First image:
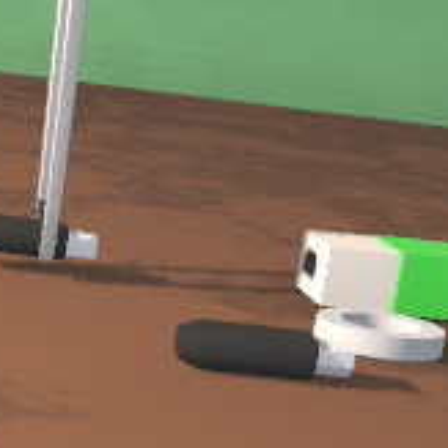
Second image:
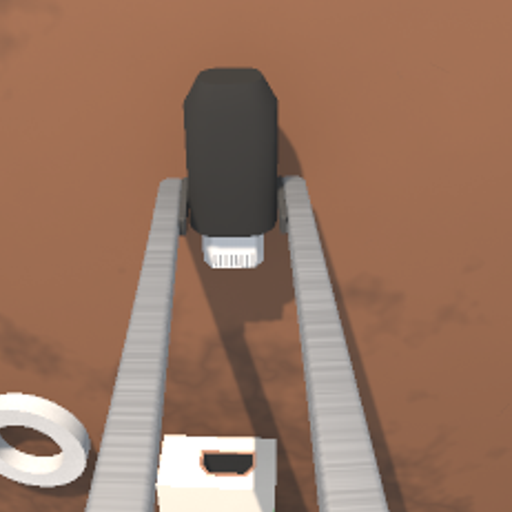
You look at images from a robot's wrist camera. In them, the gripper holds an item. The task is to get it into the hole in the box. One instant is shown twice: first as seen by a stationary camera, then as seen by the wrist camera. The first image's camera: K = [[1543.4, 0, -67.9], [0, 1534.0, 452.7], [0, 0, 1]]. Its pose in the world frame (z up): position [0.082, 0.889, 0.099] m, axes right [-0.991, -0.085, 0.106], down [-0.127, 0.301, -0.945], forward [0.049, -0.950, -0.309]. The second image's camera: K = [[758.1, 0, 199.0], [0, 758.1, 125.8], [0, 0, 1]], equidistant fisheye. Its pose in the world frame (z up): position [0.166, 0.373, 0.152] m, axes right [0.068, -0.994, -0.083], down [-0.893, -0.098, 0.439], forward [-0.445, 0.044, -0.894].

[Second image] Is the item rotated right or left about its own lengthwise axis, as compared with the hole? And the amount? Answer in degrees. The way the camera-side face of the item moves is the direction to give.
3° right
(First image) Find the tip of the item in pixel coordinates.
[94, 245]
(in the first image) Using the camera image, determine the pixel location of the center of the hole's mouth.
[310, 263]
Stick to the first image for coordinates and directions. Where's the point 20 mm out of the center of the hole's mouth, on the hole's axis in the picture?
[251, 257]
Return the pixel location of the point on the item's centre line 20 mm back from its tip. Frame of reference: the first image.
[35, 237]
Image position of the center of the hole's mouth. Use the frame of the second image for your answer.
[227, 463]
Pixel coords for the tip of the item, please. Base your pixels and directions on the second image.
[233, 258]
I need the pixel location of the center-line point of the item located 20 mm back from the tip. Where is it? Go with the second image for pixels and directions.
[232, 185]
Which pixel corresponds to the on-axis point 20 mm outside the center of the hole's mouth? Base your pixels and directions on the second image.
[226, 418]
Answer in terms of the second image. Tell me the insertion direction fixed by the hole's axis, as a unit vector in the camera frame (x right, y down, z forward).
[0.04, 0.90, 0.44]
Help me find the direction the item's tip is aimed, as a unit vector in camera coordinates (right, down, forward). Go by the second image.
[0.04, 0.88, 0.46]
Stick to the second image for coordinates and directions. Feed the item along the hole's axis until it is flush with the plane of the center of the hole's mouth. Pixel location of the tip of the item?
[236, 458]
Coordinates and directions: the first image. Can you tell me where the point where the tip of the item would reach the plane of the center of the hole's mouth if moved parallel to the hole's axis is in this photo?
[307, 267]
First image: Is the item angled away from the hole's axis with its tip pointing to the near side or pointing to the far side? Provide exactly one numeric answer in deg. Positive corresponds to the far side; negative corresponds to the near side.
0
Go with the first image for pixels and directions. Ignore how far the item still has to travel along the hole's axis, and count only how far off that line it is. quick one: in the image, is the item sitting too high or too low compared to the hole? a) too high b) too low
b
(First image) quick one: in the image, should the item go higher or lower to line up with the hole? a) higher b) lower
a
